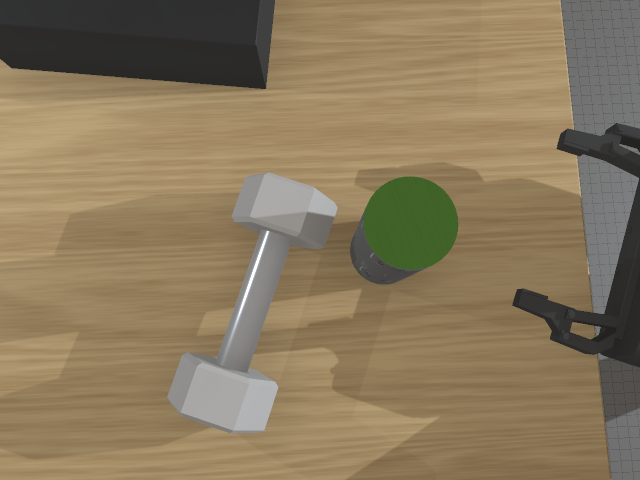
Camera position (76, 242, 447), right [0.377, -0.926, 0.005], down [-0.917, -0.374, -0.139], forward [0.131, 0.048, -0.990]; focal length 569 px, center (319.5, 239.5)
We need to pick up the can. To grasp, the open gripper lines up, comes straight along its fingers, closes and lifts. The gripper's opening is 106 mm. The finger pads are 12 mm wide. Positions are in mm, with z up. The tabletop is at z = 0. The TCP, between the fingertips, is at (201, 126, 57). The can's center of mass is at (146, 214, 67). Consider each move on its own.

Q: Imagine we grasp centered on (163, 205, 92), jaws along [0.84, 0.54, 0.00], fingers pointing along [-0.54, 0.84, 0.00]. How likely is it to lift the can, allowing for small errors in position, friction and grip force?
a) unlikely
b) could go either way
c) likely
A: a

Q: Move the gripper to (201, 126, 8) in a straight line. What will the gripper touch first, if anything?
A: The table

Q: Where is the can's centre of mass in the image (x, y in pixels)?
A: (394, 239)

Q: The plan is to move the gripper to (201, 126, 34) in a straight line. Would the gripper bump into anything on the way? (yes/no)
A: no

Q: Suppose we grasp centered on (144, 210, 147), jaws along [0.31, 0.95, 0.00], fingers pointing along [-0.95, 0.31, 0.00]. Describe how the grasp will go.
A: The fingers miss it, and close on air.

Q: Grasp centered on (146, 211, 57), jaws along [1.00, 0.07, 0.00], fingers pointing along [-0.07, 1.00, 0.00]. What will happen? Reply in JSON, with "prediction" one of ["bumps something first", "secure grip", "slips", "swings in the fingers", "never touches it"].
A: {"prediction": "secure grip"}

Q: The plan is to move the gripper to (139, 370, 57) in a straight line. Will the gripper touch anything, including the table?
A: Yes.

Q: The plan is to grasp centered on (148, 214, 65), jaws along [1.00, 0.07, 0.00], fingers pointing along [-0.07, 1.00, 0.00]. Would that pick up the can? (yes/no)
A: yes

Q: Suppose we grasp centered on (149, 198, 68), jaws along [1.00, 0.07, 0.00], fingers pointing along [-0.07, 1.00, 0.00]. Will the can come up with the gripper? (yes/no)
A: no

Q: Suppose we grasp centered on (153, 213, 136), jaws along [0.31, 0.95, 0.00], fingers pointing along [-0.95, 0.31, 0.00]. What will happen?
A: It's held firmly, and lifts cleanly.
